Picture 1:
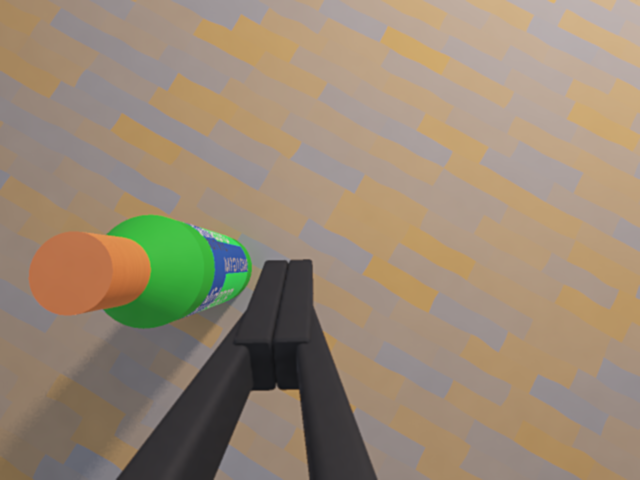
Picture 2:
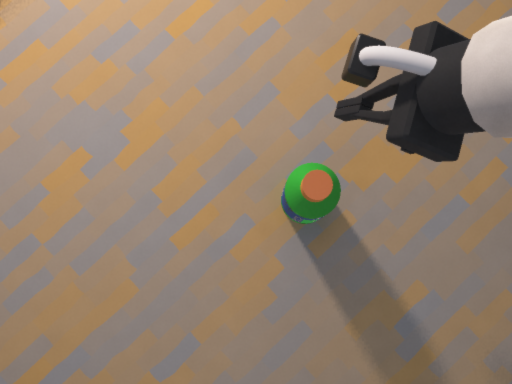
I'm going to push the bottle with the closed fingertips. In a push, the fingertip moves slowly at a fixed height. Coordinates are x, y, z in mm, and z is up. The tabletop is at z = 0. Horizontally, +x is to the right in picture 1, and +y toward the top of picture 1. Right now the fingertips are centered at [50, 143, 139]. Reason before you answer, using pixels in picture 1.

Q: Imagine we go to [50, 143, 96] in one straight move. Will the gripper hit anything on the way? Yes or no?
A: Path of the gripper's tip: [289, 277] to [298, 274]
Height above the table: 139 mm to 96 mm
Nothing is in the way.
Answer: No
